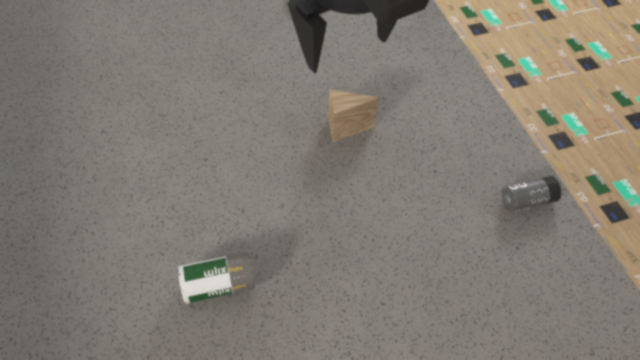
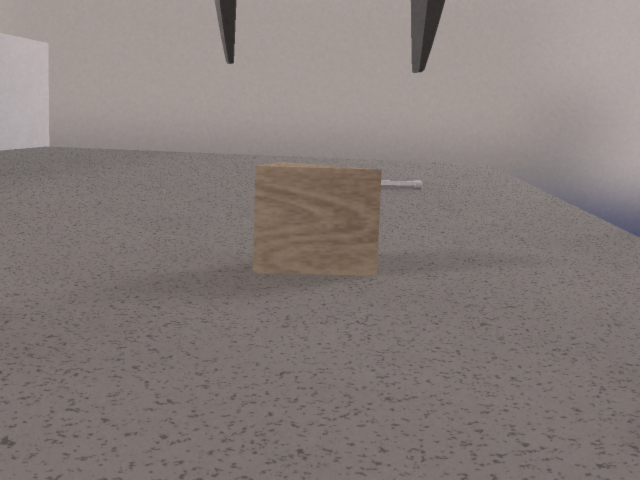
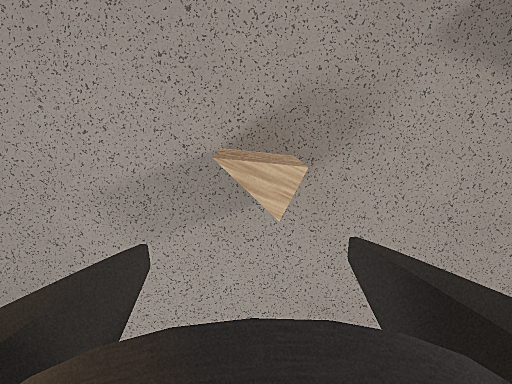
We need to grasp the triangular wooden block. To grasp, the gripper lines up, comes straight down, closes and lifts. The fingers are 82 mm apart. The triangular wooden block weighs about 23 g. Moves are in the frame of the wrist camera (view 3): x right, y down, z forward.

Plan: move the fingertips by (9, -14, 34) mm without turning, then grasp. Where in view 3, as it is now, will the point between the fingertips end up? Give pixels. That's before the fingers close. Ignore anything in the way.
(267, 211)

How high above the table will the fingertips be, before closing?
51 mm

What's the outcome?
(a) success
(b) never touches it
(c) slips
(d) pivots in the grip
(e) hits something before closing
b

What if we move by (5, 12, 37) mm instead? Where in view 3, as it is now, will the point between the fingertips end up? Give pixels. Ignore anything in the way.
(260, 257)

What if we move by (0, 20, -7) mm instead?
(249, 308)

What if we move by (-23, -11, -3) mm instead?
(191, 225)

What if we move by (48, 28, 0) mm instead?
(366, 319)

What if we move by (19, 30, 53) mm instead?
(281, 279)

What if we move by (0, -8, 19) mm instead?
(250, 225)

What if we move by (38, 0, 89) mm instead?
(302, 224)
